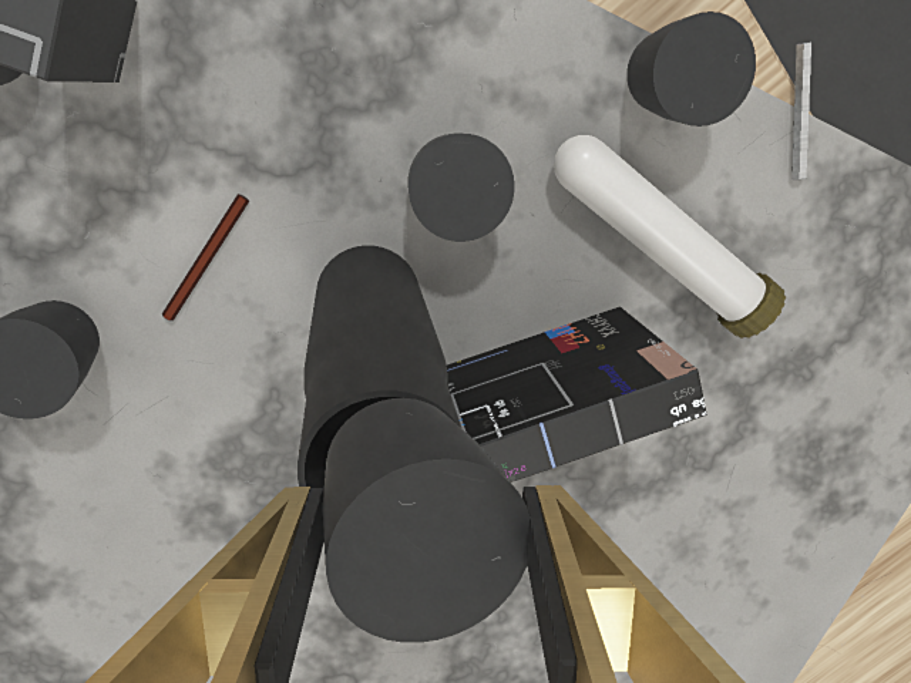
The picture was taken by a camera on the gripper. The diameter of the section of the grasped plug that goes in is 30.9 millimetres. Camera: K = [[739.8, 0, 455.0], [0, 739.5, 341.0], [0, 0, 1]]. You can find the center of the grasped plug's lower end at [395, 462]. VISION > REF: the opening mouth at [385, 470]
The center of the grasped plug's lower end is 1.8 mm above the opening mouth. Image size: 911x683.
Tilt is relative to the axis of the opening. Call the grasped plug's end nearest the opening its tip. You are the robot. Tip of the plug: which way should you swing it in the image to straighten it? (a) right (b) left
a
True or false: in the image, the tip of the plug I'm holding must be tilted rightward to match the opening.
True
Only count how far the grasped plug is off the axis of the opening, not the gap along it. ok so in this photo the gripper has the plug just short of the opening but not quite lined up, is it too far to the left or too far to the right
too far to the right
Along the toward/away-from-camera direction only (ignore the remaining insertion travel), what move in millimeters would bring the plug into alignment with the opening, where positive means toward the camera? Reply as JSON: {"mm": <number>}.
{"mm": -2.4}
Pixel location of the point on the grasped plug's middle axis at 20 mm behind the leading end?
[417, 517]
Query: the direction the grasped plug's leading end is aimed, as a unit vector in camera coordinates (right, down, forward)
[-0.26, -0.31, 0.91]
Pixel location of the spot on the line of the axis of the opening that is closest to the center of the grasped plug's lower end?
[385, 474]
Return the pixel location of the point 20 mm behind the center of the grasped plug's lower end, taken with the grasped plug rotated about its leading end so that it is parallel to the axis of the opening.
[403, 519]
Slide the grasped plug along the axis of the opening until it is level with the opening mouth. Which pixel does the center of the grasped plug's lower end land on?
[395, 457]
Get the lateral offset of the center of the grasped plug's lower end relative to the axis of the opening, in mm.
3.3
